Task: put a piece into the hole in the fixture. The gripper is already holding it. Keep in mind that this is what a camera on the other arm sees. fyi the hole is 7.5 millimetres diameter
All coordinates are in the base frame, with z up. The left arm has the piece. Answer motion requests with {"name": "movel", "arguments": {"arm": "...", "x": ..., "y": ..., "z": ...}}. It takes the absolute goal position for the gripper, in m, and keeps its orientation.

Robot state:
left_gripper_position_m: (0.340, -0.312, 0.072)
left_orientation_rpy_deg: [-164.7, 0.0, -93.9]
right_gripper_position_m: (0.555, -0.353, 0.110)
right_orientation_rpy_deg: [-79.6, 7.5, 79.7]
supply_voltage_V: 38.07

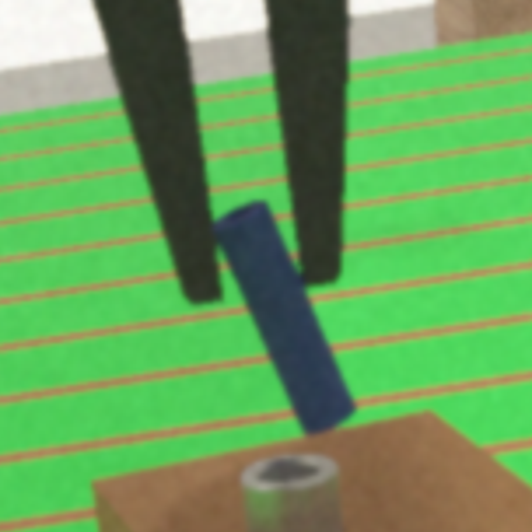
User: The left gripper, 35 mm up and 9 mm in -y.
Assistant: {"name": "movel", "arguments": {"arm": "left", "x": 0.340, "y": -0.321, "z": 0.107}}
